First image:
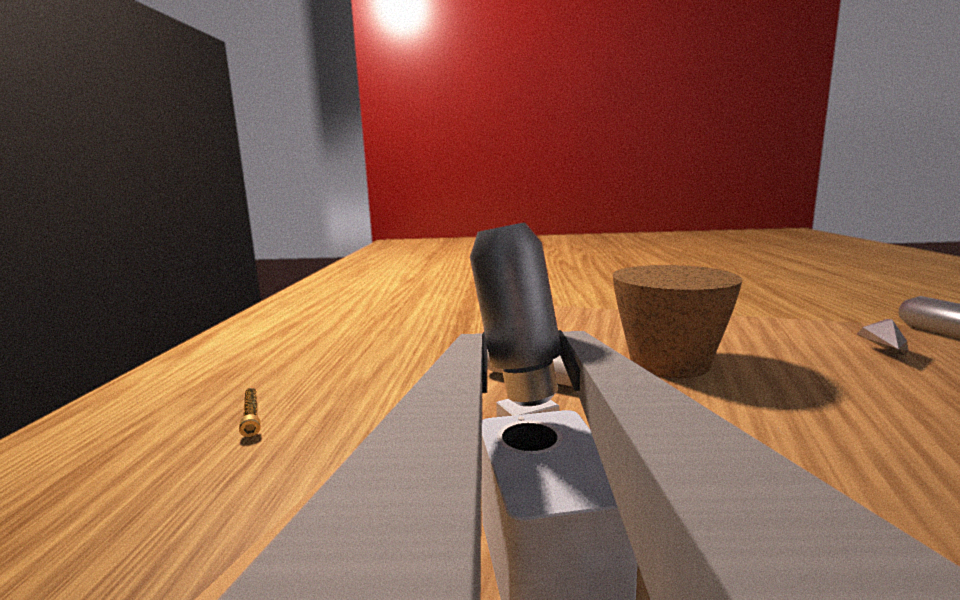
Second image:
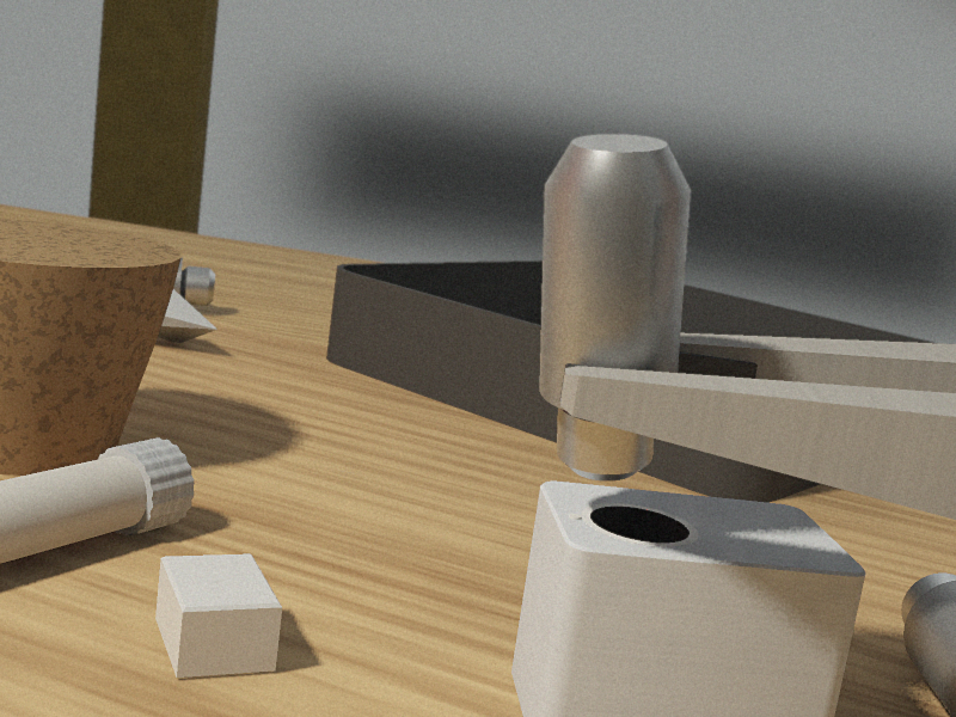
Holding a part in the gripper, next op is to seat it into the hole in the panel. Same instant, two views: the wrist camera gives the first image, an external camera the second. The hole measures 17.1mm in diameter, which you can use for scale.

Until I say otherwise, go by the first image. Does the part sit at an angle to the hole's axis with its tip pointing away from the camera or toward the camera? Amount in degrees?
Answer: Toward, 6°
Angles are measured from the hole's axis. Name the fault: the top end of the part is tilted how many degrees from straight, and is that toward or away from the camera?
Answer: 6 degrees away from the camera
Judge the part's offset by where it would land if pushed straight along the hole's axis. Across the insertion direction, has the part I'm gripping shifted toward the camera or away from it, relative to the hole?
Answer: It has shifted away from the camera.
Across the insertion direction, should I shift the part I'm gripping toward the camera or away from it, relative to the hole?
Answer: I should shift it toward the camera.
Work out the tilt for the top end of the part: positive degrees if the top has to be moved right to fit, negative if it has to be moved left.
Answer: +10°
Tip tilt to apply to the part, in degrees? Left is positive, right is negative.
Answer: +10°
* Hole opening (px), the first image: (529, 436)
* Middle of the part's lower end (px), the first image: (534, 399)
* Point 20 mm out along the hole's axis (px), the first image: (528, 375)
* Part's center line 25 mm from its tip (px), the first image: (519, 323)
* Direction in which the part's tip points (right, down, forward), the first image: [0.19, 0.98, 0.11]
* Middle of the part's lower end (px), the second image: (603, 466)
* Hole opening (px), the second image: (639, 524)
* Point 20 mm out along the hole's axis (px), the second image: (659, 411)
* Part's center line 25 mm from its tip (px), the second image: (610, 328)
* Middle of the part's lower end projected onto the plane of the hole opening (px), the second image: (595, 513)
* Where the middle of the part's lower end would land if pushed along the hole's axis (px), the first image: (534, 424)
